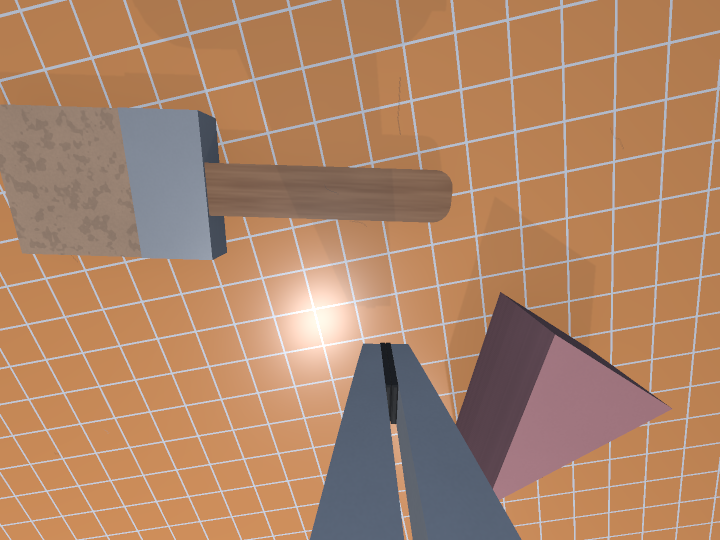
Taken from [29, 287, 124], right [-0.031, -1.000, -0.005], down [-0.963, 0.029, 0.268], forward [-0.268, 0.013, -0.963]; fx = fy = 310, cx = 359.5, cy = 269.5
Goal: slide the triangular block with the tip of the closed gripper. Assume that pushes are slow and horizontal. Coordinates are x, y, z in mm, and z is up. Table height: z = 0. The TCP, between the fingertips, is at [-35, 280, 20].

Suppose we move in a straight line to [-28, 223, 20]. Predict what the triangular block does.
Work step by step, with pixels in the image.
The push goes from [384, 358] to [537, 337].
In the image, it goes mostly right.
The center of mass is at [536, 385].
The push's line passes above the center of mass.
Pushing right, above the center of mass, turns it clockwise.
Answer: It slides, and turns clockwise by about 35° (seen from above).

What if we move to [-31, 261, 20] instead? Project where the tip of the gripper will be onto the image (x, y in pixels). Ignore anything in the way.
[435, 347]

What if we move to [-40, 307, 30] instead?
[310, 389]

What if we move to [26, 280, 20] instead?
[382, 191]

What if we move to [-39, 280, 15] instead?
[384, 361]
